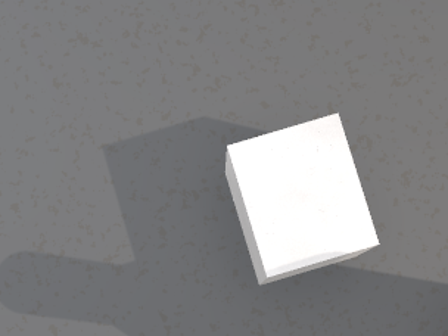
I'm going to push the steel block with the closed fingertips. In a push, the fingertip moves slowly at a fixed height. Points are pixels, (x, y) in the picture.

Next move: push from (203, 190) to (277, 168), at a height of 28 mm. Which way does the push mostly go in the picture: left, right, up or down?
right

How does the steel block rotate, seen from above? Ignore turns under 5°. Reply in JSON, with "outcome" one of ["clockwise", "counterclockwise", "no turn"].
{"outcome": "clockwise"}
